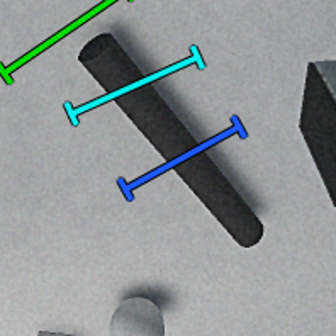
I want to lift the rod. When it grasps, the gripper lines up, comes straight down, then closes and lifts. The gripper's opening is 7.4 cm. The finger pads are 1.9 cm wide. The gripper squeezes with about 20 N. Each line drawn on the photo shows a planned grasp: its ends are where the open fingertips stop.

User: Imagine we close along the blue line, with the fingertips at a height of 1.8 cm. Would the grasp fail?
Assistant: Yes
